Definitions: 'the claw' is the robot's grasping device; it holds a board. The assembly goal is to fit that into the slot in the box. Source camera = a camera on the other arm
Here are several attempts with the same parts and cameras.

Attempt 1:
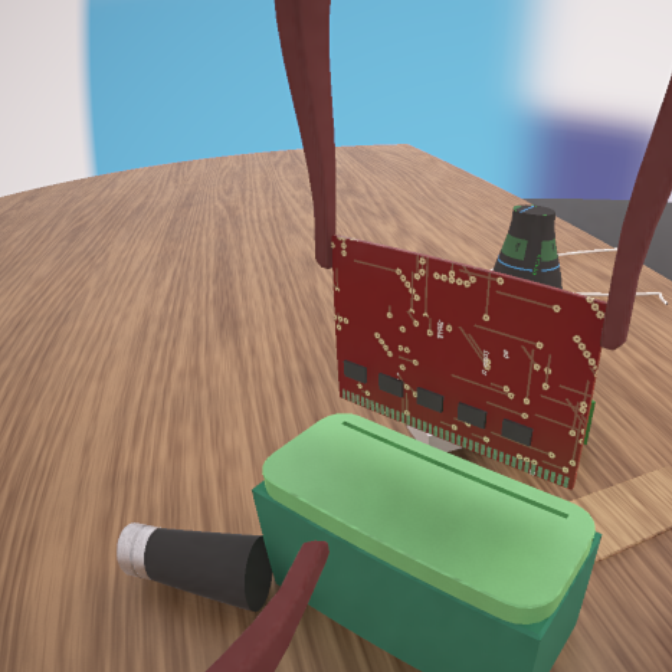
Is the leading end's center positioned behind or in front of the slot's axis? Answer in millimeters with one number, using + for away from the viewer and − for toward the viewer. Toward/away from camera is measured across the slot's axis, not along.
0.0

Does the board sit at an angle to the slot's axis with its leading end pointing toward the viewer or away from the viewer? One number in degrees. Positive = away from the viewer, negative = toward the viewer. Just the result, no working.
0.0

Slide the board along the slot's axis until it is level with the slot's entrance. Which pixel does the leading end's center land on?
(444, 466)

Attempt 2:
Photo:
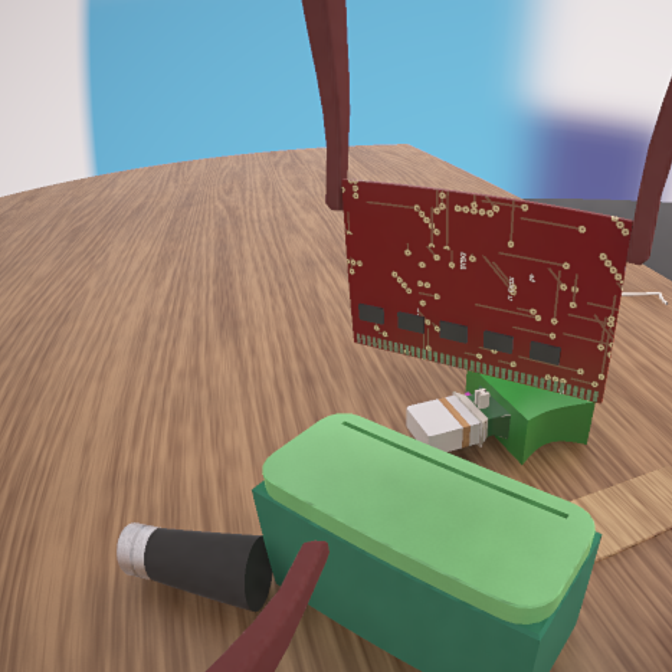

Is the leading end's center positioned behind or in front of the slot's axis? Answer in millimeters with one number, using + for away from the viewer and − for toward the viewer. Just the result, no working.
14.4

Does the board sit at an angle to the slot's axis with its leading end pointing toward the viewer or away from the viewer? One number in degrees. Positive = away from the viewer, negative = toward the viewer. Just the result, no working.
4.1

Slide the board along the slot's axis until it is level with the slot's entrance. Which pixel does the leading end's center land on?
(465, 439)

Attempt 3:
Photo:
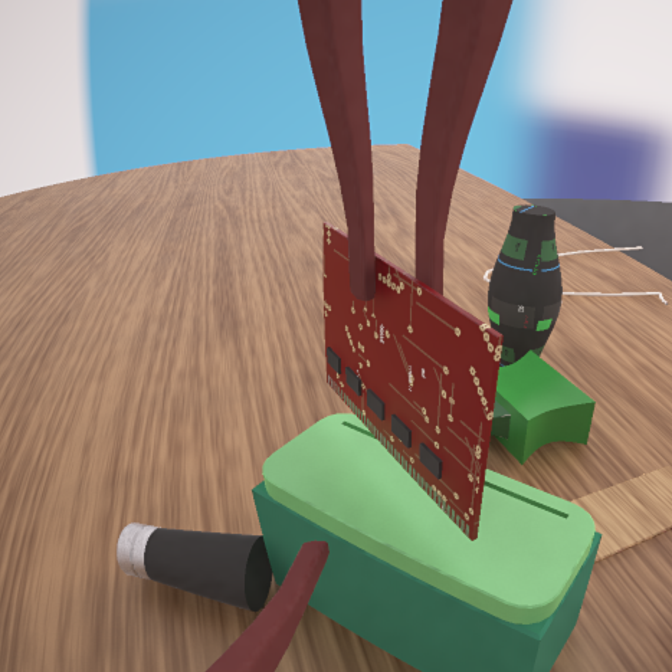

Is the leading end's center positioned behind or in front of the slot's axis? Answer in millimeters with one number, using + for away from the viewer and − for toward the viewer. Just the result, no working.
-7.5

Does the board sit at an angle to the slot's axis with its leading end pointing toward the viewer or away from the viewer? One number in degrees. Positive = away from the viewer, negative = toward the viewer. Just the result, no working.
0.9

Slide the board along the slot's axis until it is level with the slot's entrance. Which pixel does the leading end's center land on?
(390, 482)
